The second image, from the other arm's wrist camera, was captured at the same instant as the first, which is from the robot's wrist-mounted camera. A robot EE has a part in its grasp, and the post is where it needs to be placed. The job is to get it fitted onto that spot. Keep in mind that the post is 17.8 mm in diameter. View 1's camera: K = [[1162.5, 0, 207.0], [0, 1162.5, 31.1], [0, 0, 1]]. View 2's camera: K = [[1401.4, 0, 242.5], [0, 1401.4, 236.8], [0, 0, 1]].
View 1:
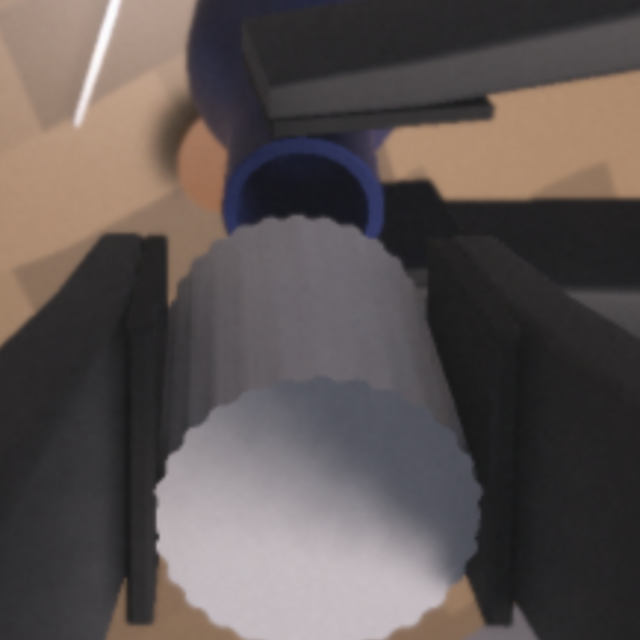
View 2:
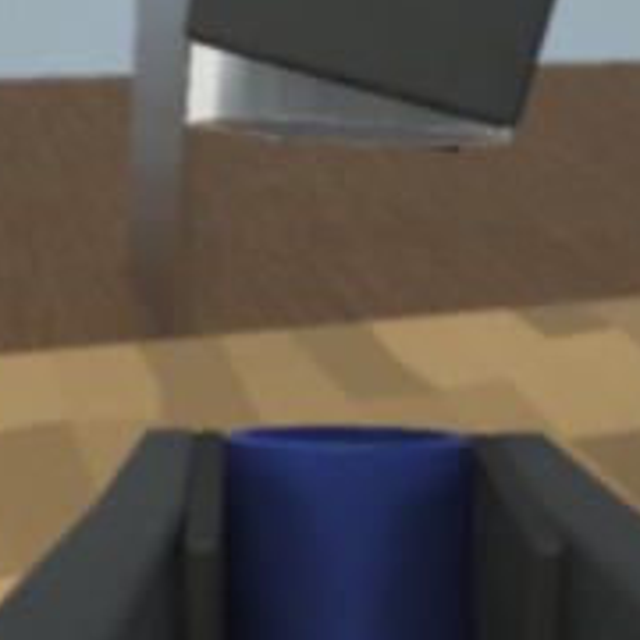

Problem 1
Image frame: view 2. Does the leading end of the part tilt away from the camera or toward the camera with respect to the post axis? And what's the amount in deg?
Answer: 3° away

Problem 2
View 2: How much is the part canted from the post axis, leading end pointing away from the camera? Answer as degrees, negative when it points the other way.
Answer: 3

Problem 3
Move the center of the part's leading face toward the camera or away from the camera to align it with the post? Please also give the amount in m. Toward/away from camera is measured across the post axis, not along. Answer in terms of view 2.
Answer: 0.0008 m toward

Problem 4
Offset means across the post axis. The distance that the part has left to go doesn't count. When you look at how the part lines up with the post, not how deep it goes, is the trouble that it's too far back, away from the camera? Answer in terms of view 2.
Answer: Yes

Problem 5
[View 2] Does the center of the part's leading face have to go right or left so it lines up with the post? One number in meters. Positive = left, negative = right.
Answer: -0.0001

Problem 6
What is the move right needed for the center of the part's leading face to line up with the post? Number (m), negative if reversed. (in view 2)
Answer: 0.0001

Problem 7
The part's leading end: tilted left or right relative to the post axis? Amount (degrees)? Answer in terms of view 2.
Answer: 3° left

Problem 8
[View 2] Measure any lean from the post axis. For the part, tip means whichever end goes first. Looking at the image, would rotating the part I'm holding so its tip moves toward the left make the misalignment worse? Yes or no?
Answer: Yes
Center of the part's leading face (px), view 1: (294, 331)
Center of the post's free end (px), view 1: (302, 212)
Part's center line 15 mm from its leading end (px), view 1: (307, 434)
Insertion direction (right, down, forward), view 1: [0.07, -0.35, 0.93]
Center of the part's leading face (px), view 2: (347, 132)
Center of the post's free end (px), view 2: (348, 434)
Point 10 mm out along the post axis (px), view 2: (348, 295)
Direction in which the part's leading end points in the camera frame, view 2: [-0.06, 1.00, 0.01]
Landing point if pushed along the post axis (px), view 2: (346, 433)
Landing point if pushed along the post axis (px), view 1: (294, 213)

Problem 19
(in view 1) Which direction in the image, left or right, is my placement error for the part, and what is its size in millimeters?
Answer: Left, 0.8 mm

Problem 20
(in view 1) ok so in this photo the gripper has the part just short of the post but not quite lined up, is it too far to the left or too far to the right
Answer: too far to the left
